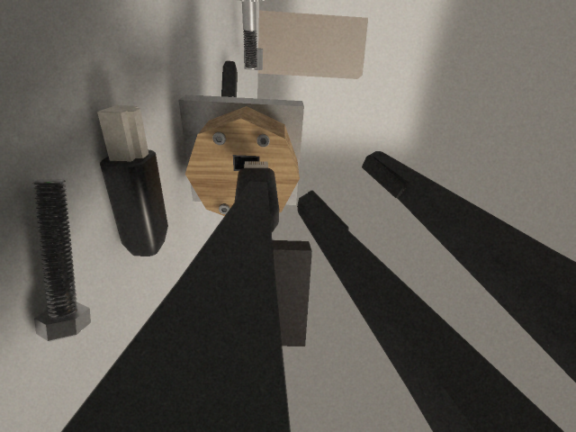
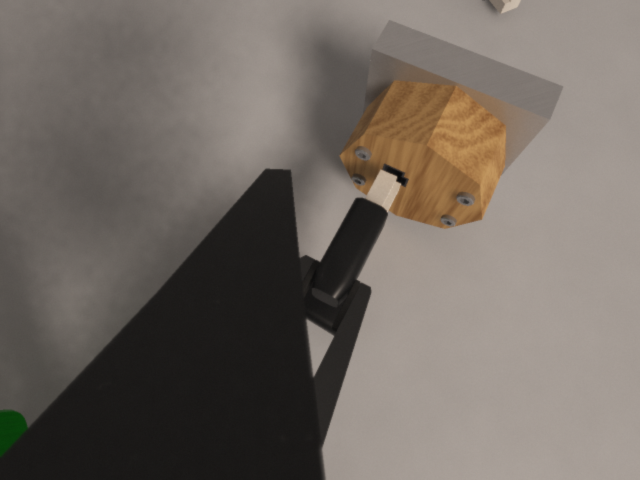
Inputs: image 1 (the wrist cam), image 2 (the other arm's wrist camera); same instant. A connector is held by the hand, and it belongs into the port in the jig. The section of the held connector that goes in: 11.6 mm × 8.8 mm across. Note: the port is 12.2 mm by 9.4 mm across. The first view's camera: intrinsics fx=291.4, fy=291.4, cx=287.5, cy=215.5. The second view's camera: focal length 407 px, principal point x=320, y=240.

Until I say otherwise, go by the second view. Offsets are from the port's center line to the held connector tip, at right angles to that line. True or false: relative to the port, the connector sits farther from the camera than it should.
False

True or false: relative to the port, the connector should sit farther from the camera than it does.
True

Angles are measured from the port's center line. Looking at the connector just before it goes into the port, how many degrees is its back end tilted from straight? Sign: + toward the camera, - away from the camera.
+4°

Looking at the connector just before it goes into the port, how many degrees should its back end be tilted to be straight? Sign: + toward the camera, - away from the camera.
-4°

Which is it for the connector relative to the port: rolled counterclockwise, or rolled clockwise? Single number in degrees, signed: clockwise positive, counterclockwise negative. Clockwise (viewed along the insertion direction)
-1

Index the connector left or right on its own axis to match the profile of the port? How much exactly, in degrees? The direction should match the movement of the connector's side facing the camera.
right, 1°
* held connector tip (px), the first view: x=256, y=167
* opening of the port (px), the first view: x=246, y=163
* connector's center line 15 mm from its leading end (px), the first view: x=256, y=180
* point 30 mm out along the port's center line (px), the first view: x=239, y=190
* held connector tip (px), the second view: x=386, y=180
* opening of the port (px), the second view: x=391, y=176
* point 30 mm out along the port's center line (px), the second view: x=358, y=239
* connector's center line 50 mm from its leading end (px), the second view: x=326, y=294
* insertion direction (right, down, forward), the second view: [0.46, -0.84, 0.27]
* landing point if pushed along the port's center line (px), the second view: x=393, y=168
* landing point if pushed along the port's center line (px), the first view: x=257, y=163
